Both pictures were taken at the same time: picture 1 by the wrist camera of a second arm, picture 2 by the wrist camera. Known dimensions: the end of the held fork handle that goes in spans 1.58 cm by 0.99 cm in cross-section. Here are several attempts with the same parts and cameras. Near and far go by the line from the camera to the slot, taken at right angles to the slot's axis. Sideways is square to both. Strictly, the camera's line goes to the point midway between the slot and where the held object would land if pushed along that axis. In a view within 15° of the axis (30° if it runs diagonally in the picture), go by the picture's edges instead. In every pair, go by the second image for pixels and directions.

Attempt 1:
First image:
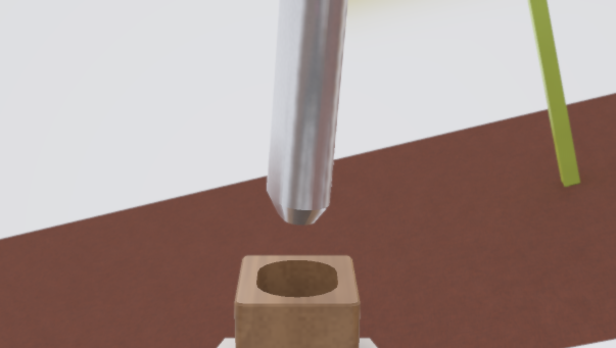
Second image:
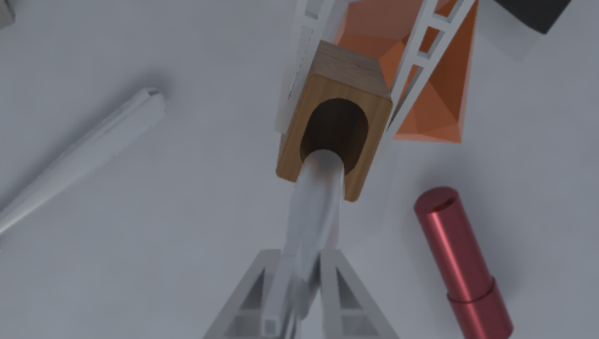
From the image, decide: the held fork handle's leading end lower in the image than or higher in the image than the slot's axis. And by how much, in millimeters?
Lower, 7.7 mm
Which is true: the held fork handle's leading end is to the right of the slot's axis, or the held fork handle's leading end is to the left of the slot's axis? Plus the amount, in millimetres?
Left, 2.4 mm
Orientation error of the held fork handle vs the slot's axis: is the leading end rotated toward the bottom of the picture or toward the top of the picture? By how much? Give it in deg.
Down, 5°
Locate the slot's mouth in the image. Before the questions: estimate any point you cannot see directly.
(334, 139)
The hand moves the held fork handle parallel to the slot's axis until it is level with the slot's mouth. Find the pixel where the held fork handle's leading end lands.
(323, 169)
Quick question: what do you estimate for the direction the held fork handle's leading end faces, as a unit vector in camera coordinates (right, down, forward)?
[0.06, -0.14, 0.99]

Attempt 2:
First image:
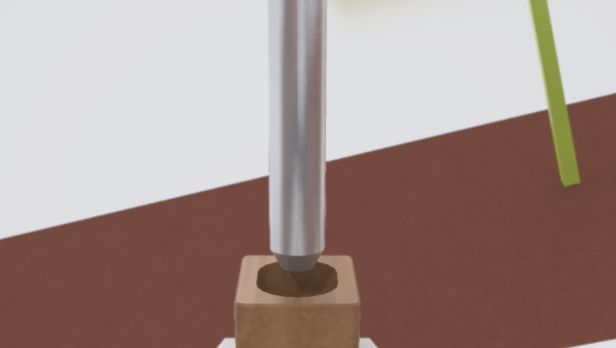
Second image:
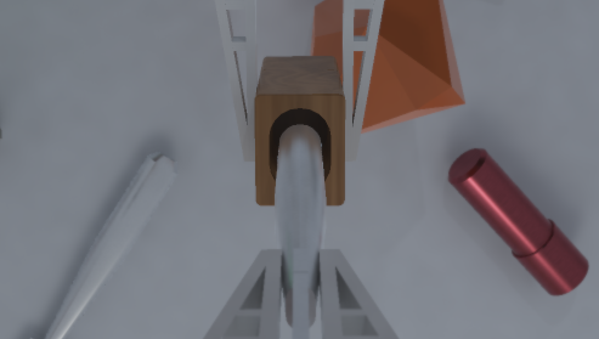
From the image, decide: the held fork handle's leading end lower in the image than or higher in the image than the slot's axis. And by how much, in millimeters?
0.0 mm
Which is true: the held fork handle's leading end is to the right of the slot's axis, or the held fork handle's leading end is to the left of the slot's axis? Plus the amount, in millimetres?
0.0 mm
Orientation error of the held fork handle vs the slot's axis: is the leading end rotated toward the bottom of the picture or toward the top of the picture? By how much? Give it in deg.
0°
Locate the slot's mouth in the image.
(300, 150)
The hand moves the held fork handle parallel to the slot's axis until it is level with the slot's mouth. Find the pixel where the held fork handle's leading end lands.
(300, 150)
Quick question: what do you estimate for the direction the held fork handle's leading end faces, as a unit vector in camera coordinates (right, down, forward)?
[-0.01, -0.21, 0.98]

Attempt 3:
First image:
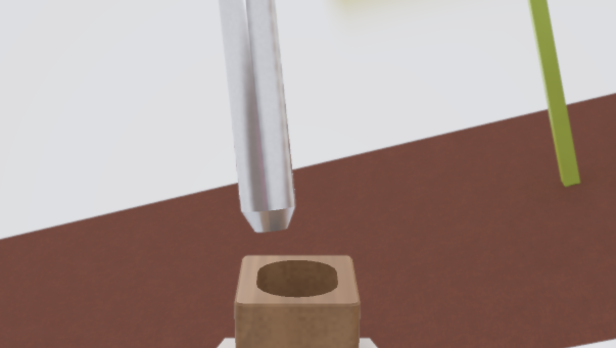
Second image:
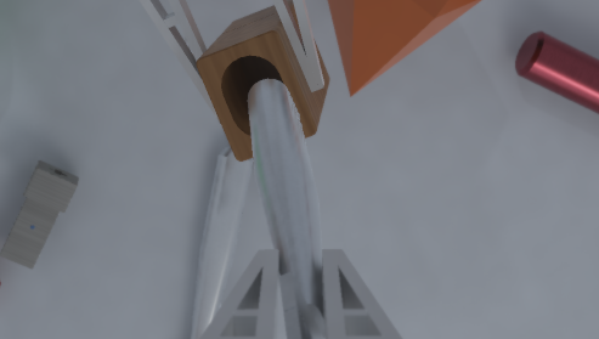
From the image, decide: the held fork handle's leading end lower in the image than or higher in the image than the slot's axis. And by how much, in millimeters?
Higher, 0.3 mm
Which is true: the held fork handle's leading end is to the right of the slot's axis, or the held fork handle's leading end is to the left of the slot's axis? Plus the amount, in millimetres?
Right, 5.0 mm
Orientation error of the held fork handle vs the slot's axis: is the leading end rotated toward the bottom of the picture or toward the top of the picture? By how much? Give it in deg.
Up, 7°
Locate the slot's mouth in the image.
(256, 97)
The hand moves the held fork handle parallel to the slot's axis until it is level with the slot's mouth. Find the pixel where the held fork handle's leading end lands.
(277, 96)
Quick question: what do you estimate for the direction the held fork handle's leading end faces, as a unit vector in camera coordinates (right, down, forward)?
[-0.08, -0.35, 0.93]

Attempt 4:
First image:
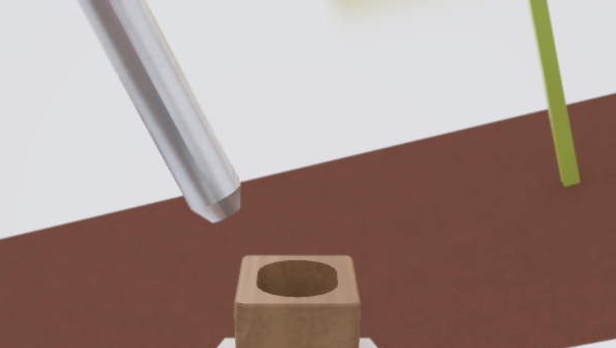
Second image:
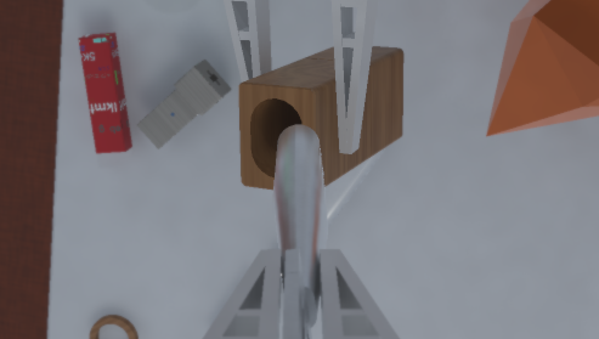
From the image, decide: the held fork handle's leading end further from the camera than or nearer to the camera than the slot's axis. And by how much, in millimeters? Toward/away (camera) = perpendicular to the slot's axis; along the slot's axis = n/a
Nearer, 11.5 mm
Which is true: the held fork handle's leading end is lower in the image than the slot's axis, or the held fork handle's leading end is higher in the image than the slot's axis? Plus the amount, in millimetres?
Lower, 5.9 mm
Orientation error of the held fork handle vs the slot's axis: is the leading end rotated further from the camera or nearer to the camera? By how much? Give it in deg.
Further, 24°
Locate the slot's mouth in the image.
(276, 138)
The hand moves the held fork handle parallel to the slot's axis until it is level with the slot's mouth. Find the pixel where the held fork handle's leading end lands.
(323, 140)
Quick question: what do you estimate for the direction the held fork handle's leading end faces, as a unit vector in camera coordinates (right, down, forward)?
[-0.01, -0.21, 0.98]
